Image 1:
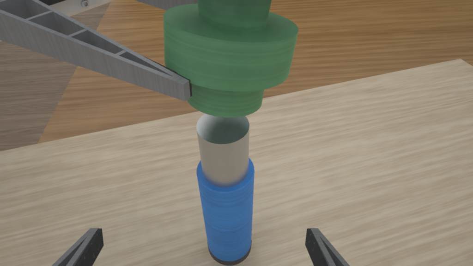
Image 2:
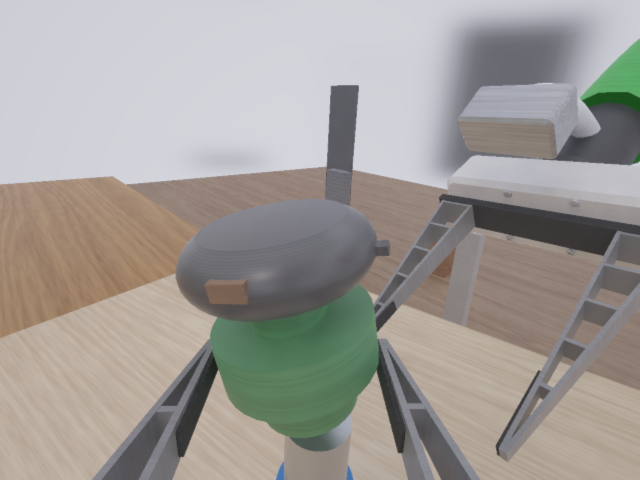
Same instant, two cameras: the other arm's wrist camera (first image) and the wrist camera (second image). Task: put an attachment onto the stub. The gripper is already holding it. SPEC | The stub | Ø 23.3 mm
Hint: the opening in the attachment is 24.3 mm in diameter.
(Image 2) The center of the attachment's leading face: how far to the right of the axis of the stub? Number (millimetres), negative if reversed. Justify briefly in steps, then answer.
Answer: Lower end at [310, 395], stub at [318, 420]
Gap along the axis ≈ 12.3 mm
Pushed straight on, it lands at [308, 423]
Its miss has a component of 9.5 px to the left
Scale that way ≈ 2.91 px/mm
Offset = 9.5 / 2.91 = 3.3 mm
Answer: -3.3
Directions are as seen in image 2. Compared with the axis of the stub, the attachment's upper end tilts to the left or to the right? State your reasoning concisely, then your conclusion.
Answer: Lower end at [310, 395]
50 mm back along its center line: [280, 257]
If it were straight, that would be at [316, 255]
The difference has a component of 35.6 px to the left
At about 3.58 px/mm, that's 35.6 / 3.58 = 9.9 mm
Its upper end leans asin(9.9 / 50) = 11° that way, so its lower end points to the right
Answer: left
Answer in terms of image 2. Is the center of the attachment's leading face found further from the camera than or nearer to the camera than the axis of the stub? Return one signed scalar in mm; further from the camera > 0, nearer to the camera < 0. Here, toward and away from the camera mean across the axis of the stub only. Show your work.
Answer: Image 2: lower end at [310, 395], stub at [318, 420]
Image 1: lower end at [224, 97], stub at [222, 125]
Let g be the gap along the axis, d the offset away from image 2's camera, and s the offset to the right in image 2
s ≈ -3.3 mm
In image 2 it looks 7.2 mm out along the axis: 0.67 g + 0.75 d + 0.01 s = 7.2
In image 1 it looks 11.4 mm out along the axis: 0.74 g - 0.45 d - 0.49 s = 11.4
Solving: g = 12.4 mm, d = -1.4 mm
Answer: -1.4
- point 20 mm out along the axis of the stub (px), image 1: [220, 87]
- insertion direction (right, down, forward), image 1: [0.02, 0.72, 0.69]
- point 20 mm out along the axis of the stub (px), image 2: [321, 373]
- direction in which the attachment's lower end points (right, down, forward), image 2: [0.15, 0.93, 0.34]
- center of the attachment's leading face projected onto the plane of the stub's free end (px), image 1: [225, 120]
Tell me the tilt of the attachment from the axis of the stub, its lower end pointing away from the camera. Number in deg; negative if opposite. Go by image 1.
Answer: -9
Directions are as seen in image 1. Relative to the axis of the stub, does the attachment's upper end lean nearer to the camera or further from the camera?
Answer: further
